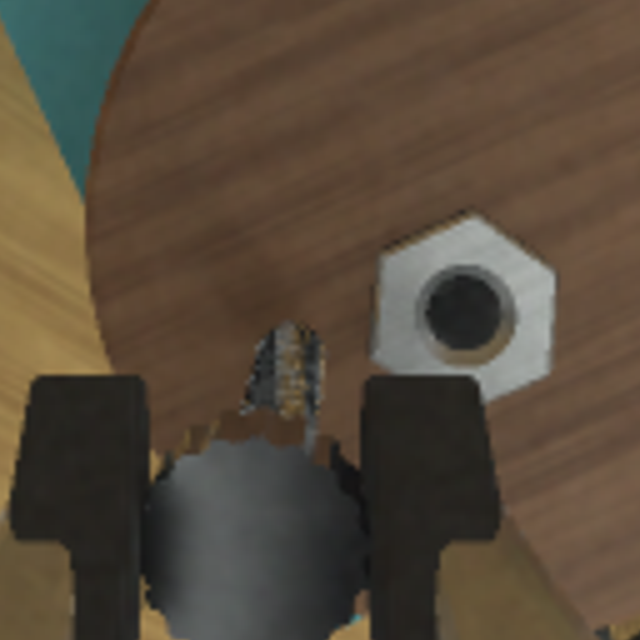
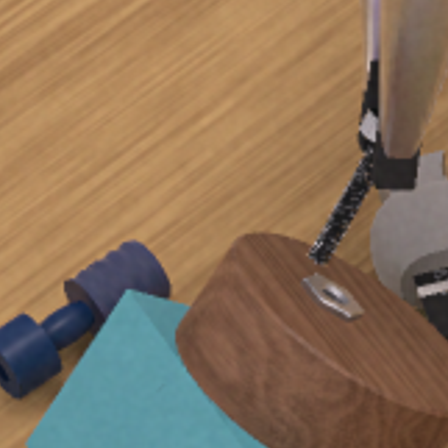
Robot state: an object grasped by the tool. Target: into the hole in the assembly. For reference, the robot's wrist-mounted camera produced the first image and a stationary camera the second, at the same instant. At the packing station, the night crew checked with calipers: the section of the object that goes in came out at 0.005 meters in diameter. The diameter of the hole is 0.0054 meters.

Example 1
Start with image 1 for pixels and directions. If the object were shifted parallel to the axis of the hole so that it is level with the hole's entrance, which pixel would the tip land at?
(292, 353)
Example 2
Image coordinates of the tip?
(292, 355)
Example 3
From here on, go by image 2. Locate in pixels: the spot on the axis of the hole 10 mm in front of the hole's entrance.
(361, 256)
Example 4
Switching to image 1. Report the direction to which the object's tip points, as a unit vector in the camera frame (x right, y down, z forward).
[0.08, -0.03, 1.00]
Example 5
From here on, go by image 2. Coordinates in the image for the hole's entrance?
(334, 294)
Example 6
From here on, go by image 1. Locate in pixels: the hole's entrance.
(465, 316)
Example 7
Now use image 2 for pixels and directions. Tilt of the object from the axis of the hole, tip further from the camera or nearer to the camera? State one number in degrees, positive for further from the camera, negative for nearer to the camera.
-3
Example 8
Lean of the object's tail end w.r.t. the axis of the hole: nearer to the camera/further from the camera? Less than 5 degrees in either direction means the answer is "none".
none
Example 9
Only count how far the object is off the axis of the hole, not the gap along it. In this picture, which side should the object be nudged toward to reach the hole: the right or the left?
It should be nudged toward the right.
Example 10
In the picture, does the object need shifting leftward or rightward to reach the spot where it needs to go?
It needs shifting rightward.
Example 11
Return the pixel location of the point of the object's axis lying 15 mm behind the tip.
(351, 200)
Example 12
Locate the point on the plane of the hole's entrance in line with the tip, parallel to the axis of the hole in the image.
(316, 261)
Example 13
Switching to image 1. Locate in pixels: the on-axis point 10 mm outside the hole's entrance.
(485, 349)
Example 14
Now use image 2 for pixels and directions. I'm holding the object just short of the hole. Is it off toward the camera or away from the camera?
It's off away from the camera.
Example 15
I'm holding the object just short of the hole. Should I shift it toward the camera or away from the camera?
I should shift it toward the camera.
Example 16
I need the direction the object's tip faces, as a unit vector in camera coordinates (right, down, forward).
[-0.48, 0.83, 0.28]
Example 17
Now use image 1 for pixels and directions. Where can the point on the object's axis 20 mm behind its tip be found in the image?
(271, 455)
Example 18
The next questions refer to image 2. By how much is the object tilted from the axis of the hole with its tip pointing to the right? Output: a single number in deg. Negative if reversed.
5
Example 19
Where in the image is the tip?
(316, 260)
